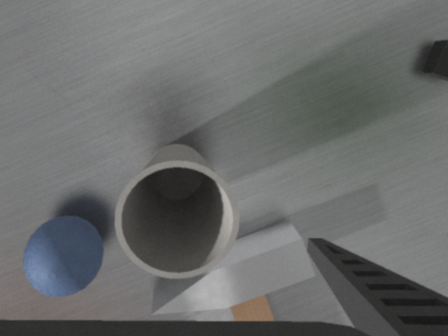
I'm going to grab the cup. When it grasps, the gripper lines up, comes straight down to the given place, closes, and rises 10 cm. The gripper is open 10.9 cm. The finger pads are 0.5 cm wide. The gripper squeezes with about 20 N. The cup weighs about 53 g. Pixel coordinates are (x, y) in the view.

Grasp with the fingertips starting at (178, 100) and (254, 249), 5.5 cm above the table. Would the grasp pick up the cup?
No.
